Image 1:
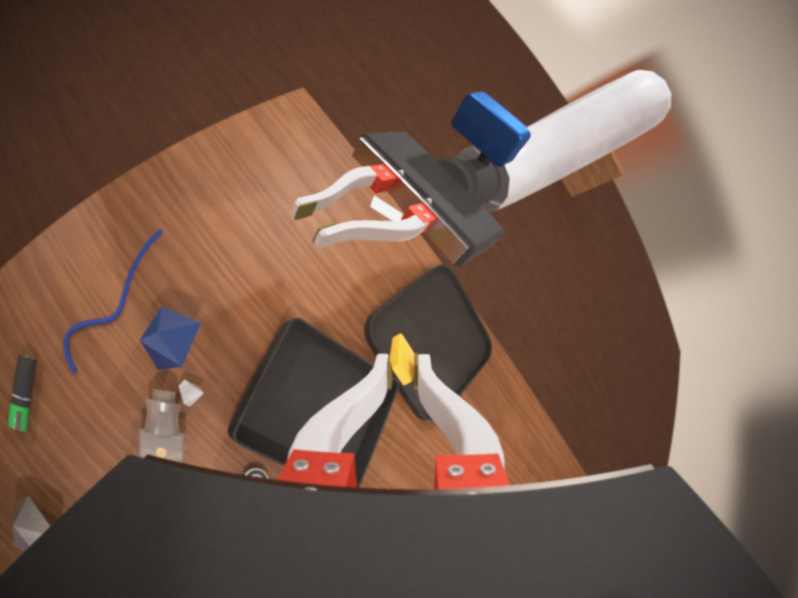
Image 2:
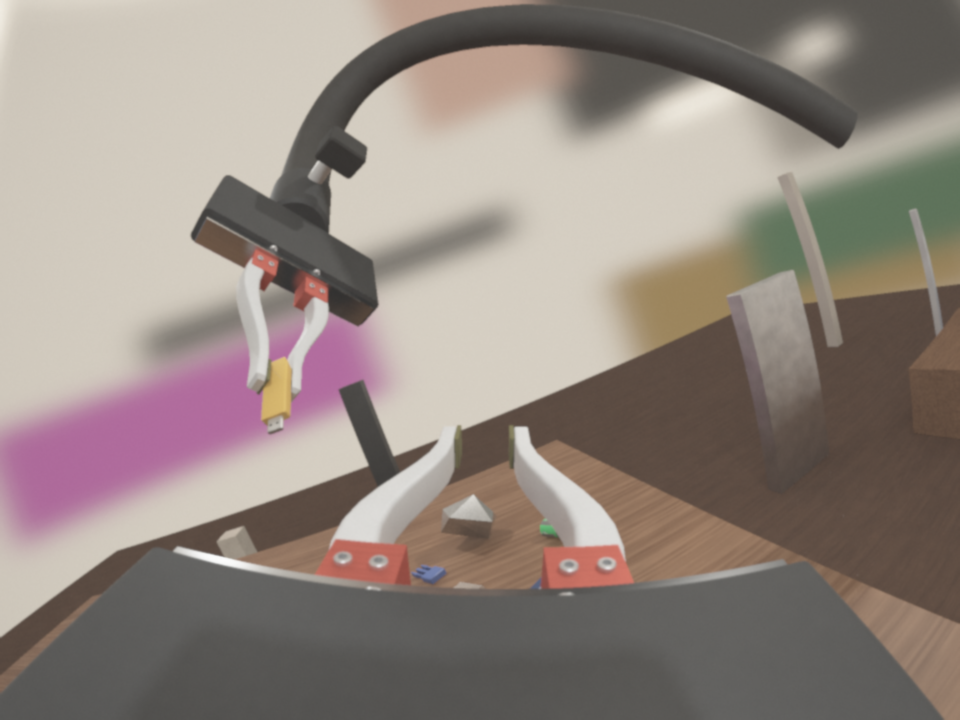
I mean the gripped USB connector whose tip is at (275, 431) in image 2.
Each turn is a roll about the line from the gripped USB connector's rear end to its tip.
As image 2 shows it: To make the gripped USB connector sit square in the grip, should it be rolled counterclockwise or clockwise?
Counterclockwise
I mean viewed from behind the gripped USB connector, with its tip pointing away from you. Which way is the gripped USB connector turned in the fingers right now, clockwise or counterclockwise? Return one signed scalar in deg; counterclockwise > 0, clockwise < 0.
31
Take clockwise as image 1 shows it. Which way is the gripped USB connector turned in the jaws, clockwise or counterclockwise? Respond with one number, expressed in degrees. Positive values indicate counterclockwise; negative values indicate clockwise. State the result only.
31
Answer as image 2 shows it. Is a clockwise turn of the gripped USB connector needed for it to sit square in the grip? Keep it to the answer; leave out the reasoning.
No
